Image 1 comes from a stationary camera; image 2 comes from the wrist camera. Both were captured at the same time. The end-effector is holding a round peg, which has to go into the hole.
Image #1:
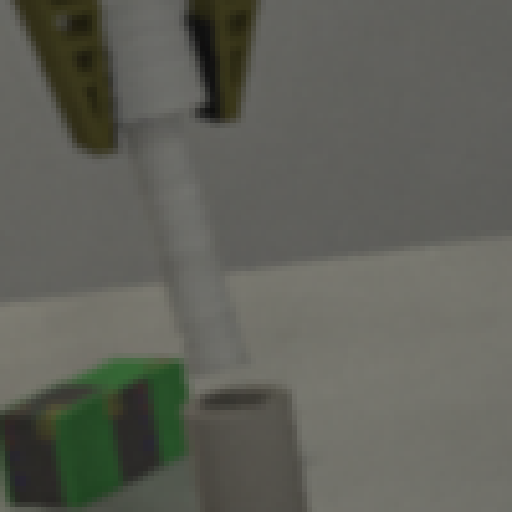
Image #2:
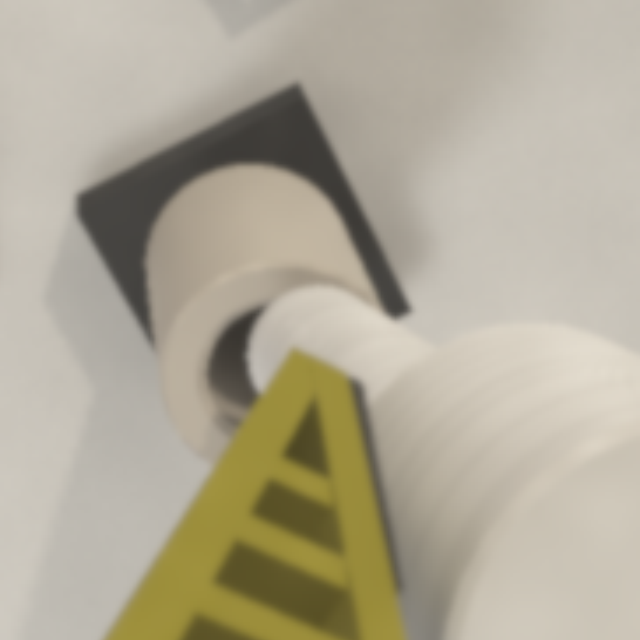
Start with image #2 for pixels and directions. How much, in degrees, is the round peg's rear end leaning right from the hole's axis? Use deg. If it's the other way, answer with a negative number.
+9
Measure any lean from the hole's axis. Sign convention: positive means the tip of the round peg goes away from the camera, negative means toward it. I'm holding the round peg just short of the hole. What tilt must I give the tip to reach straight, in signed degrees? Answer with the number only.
-8
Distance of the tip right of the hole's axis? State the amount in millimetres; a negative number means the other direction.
+3.3
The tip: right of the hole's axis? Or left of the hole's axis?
right
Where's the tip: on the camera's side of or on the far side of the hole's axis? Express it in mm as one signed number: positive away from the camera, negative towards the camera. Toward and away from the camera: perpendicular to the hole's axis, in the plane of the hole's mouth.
-3.0
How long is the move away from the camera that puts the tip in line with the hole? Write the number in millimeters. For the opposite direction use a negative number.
+3.0
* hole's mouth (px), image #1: (235, 399)
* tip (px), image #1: (218, 370)
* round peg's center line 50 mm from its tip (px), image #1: (145, 100)
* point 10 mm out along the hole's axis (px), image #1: (227, 345)
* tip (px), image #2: (316, 353)
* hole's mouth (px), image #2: (280, 376)
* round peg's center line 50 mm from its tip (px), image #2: (537, 535)
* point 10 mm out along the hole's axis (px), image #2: (294, 425)
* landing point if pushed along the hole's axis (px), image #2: (308, 331)
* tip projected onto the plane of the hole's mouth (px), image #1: (222, 396)
